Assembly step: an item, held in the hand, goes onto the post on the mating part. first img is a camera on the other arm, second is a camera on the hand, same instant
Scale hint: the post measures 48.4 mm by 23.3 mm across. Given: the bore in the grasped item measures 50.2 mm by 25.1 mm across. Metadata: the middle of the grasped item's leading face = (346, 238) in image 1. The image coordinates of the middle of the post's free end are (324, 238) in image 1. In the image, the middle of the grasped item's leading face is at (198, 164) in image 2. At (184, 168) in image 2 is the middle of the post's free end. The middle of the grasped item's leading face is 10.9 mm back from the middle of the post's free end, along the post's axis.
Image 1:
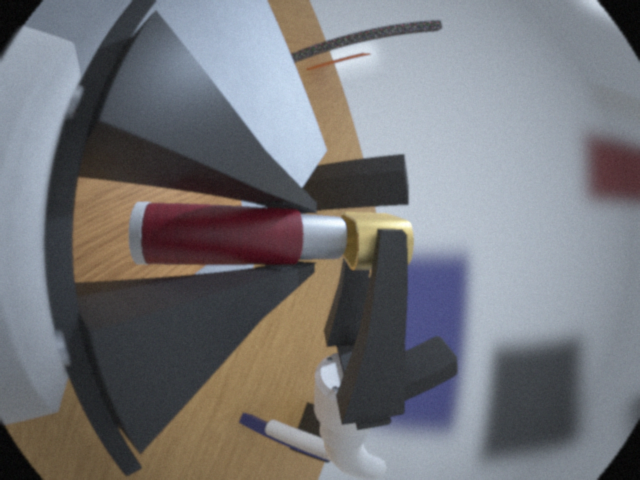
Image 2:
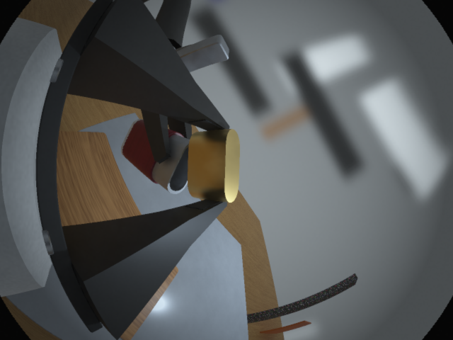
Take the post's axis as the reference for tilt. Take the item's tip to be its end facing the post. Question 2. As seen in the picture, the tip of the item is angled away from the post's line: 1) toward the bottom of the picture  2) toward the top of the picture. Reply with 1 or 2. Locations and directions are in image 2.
1

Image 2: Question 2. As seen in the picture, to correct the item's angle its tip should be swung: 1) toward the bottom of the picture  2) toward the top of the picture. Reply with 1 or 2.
2

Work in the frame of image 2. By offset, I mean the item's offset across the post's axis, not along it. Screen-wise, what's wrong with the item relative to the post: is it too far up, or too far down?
It's too far up on the screen.

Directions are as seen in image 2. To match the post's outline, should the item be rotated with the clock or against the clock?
with
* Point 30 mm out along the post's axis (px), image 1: (364, 239)
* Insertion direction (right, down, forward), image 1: [-0.89, -0.02, -0.45]
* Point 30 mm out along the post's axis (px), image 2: (211, 183)
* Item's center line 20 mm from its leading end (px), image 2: (220, 165)
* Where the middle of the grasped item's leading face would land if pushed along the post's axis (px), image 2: (189, 160)
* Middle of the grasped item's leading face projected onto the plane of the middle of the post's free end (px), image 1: (331, 237)

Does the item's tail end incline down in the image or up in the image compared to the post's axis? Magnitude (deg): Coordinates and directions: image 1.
1° up
